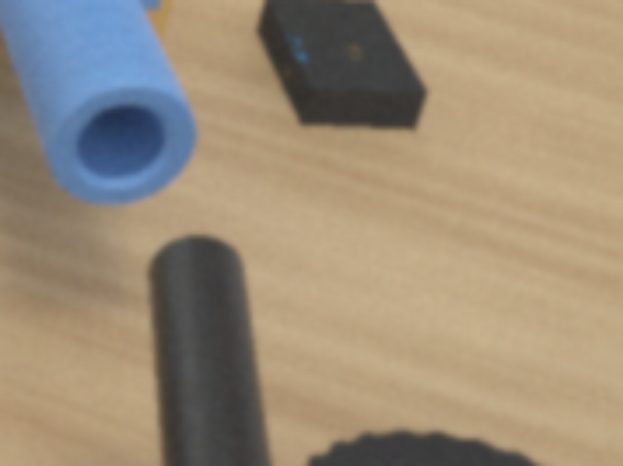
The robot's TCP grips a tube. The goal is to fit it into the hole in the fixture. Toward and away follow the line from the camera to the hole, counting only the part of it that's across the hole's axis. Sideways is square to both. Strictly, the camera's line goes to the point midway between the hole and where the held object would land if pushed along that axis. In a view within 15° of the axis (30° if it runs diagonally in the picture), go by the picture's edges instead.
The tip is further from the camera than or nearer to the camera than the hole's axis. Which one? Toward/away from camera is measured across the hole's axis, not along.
nearer

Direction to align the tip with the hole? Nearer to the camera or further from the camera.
further

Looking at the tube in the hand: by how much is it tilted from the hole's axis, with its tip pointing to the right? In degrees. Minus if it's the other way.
10

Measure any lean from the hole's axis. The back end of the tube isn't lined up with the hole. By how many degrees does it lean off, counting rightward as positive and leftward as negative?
-10°

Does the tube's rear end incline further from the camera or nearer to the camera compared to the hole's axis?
nearer

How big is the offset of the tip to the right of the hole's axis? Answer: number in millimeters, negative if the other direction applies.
2

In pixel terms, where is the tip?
x=195, y=273

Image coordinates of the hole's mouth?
x=122, y=146

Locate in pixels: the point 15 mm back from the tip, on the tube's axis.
x=206, y=371

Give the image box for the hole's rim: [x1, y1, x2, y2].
[78, 109, 167, 183]

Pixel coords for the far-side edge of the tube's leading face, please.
x=209, y=308

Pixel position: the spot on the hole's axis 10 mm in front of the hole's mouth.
x=144, y=200

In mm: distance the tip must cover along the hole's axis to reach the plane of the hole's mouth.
27 mm

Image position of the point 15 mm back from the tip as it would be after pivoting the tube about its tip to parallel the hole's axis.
x=239, y=374

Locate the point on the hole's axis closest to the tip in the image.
x=186, y=302
